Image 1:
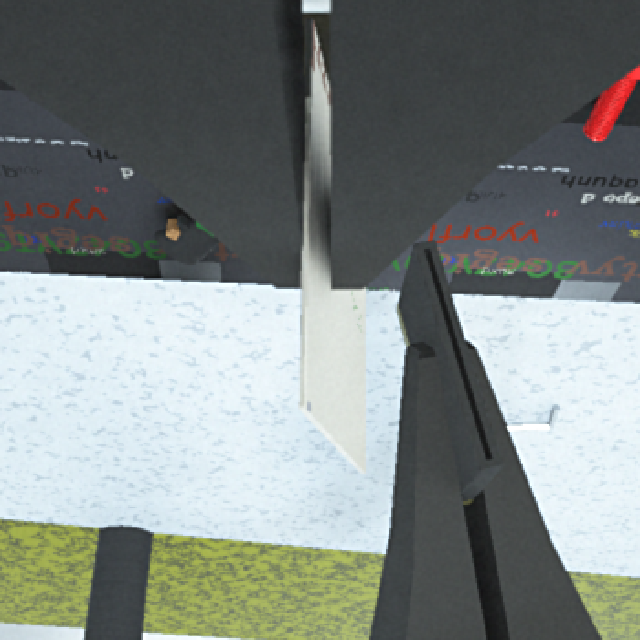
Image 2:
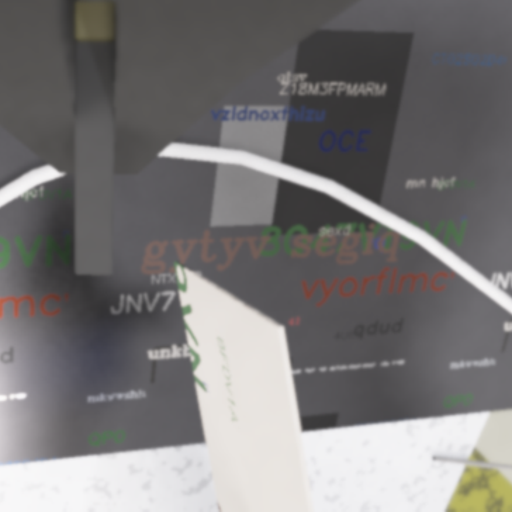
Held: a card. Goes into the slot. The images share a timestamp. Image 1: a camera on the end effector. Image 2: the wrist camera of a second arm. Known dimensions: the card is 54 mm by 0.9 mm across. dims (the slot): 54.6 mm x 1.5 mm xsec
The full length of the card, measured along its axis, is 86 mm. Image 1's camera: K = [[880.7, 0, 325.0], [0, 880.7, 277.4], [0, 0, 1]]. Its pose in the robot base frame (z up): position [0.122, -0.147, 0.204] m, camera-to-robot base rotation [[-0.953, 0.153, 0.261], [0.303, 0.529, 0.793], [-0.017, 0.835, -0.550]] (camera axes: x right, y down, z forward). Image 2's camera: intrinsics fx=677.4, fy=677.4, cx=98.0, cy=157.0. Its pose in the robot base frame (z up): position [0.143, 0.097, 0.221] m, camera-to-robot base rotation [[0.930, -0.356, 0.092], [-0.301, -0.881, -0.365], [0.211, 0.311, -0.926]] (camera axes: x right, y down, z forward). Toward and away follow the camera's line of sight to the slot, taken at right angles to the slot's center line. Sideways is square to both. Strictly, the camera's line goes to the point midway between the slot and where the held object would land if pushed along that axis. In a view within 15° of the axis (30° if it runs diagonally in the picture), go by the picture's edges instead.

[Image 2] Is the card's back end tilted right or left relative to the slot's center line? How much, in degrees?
11° right
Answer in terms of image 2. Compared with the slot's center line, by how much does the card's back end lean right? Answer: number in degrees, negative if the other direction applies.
+11
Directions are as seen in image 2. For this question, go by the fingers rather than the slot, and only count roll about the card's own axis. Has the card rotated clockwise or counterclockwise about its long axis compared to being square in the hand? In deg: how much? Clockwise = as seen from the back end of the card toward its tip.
0°
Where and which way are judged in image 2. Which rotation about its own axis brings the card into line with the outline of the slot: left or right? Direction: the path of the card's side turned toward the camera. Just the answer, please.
left
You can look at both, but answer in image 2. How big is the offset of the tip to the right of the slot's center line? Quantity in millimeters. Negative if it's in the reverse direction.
+23.9
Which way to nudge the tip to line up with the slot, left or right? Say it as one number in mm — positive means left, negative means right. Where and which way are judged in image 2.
+23.9
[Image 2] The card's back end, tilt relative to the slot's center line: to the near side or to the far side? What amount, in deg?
5° to the near side
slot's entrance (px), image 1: (456, 348)
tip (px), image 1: (363, 349)
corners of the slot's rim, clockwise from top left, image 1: (424, 251), (430, 250), (491, 455), (485, 456)
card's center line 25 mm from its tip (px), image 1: (352, 320)
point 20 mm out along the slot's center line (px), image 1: (472, 315)
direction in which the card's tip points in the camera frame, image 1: [0.13, 0.30, 0.94]
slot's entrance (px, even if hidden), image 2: (97, 222)
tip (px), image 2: (217, 287)
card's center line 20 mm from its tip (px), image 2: (234, 383)
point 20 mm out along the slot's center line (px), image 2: (96, 317)
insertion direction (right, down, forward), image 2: [0.01, -0.98, -0.19]
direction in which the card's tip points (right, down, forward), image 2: [-0.18, -0.98, -0.08]
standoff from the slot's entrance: 12.9 mm
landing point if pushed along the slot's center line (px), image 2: (220, 224)
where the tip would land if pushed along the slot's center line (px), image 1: (359, 369)
